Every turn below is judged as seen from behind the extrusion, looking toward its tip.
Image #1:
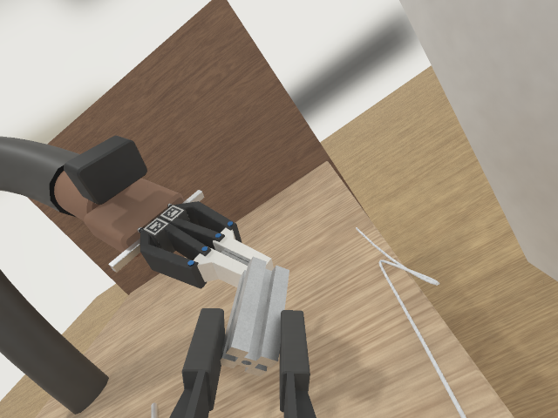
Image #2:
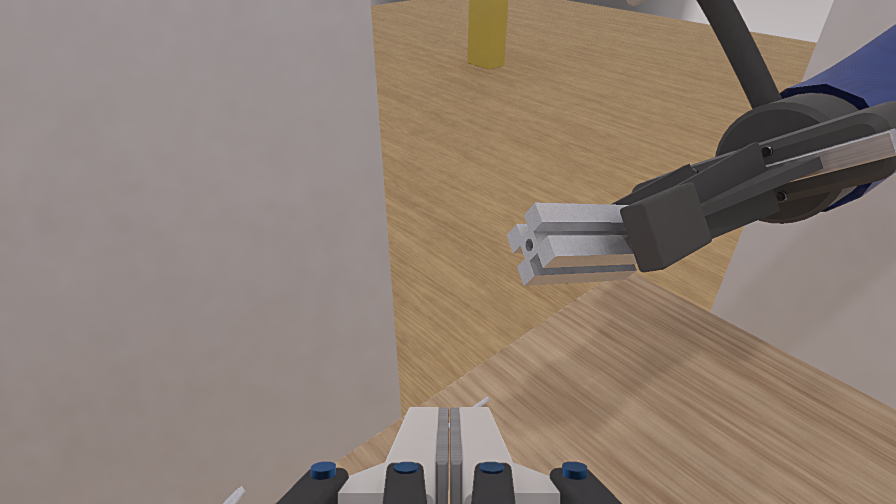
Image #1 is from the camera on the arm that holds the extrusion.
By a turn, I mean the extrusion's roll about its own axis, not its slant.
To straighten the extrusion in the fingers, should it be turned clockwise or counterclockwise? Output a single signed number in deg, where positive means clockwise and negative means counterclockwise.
-21
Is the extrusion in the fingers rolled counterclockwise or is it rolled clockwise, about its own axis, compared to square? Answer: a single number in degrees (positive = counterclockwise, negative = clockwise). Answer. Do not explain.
-21
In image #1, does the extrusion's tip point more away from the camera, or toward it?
away
